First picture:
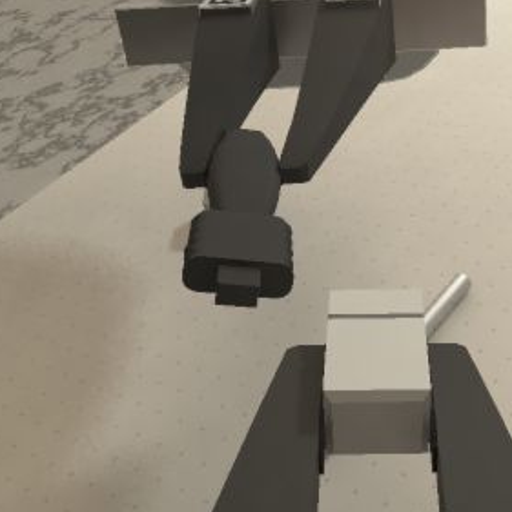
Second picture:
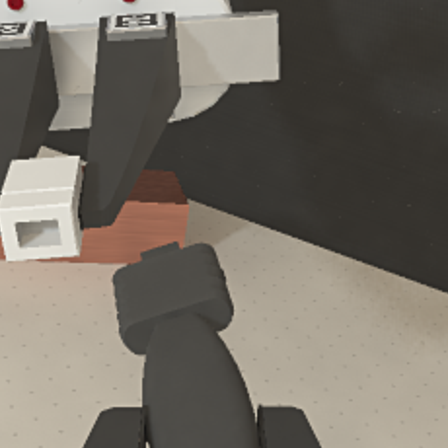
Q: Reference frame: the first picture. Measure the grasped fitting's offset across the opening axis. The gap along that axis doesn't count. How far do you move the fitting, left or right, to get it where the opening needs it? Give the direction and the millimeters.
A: 23.5 mm right
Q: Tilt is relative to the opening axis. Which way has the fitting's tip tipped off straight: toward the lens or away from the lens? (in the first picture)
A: Toward the lens, by 2°.
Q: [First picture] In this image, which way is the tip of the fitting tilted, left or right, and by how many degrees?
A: Right, 6 degrees
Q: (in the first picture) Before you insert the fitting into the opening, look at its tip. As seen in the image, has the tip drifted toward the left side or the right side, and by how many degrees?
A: The right side, 6 degrees
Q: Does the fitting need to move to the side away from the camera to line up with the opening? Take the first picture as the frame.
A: No
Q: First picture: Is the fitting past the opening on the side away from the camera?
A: Yes
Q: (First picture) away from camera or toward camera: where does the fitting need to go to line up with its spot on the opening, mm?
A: toward camera, 5.4 mm
